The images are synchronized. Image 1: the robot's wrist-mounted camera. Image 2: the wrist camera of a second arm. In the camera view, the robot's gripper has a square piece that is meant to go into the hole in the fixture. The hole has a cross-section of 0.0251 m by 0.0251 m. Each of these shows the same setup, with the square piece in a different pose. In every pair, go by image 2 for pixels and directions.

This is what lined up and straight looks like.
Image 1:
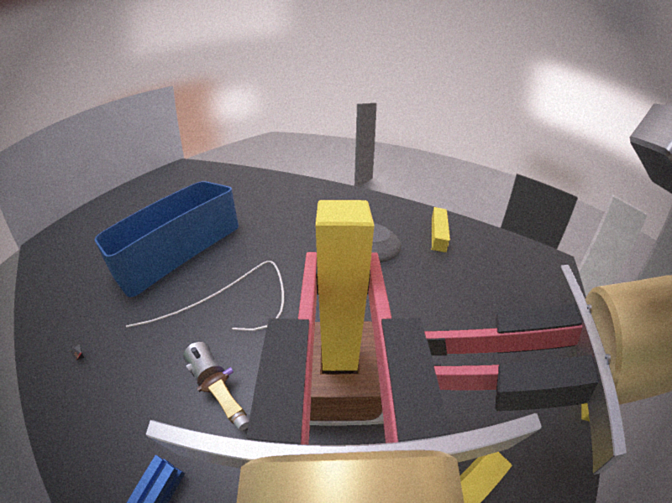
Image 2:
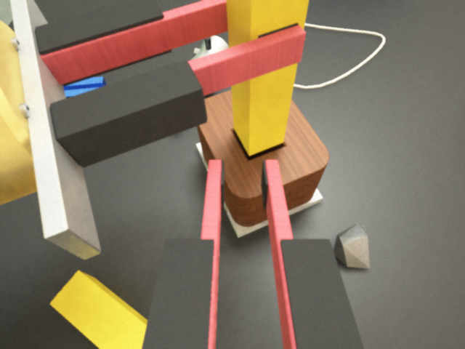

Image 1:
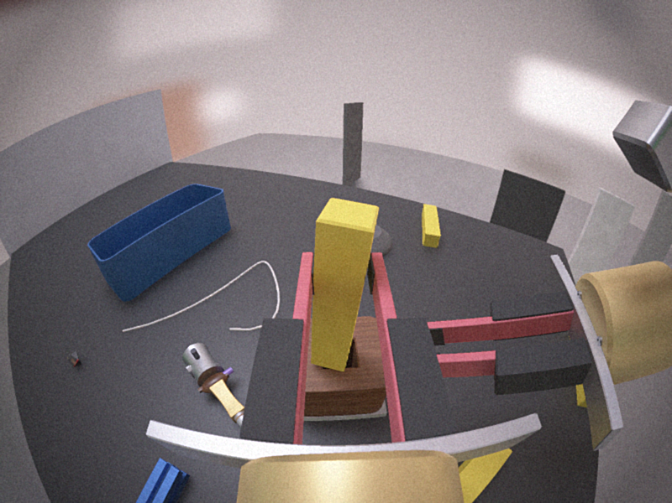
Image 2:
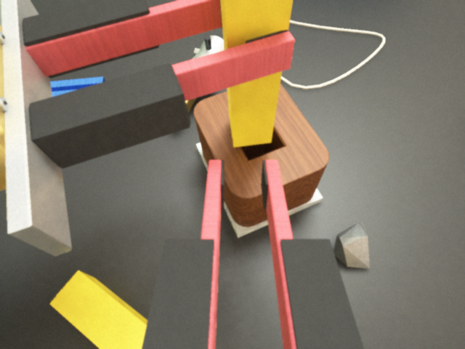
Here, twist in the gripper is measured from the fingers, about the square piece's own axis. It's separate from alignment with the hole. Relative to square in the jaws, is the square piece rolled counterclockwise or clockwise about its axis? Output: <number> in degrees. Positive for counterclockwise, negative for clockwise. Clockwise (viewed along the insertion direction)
-14

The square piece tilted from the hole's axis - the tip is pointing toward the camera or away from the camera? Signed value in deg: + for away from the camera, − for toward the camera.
5

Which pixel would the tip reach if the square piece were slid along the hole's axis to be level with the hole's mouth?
[249, 132]

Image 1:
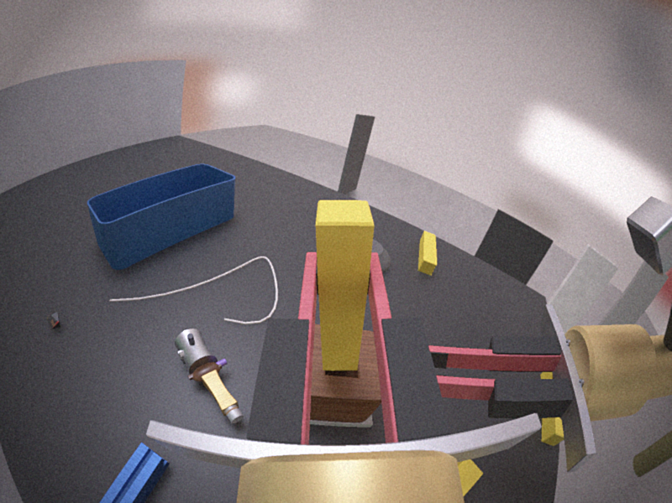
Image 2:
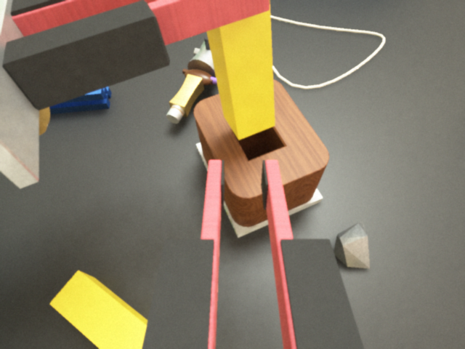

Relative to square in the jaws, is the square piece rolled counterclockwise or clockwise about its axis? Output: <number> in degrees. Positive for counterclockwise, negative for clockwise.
0

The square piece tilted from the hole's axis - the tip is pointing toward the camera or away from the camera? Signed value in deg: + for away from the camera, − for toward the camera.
-10

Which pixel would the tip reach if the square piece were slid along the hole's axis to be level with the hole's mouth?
[248, 134]

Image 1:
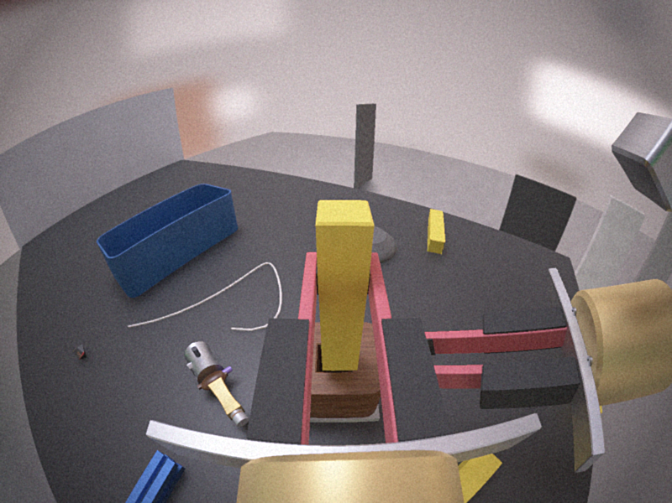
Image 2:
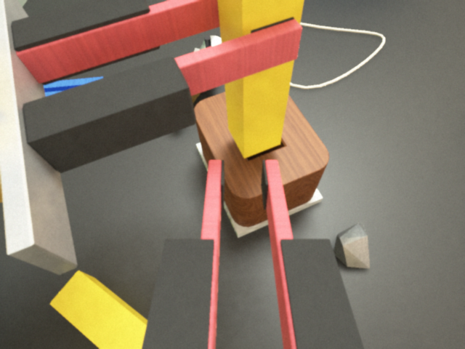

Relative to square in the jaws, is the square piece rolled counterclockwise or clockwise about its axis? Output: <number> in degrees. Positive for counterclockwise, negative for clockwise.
0

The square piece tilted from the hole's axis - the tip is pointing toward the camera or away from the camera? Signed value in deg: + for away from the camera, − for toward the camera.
0

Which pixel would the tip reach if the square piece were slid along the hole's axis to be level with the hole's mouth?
[253, 145]

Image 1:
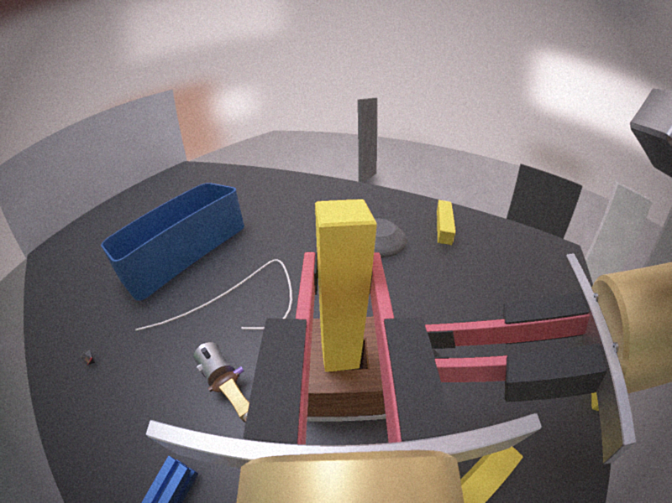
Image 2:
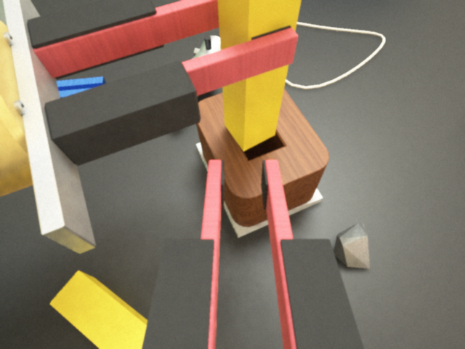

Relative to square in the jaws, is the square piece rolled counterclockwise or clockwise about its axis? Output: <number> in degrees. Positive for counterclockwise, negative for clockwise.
7

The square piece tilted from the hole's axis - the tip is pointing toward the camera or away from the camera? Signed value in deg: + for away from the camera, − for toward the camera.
2

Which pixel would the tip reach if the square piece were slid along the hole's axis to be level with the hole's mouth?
[249, 131]
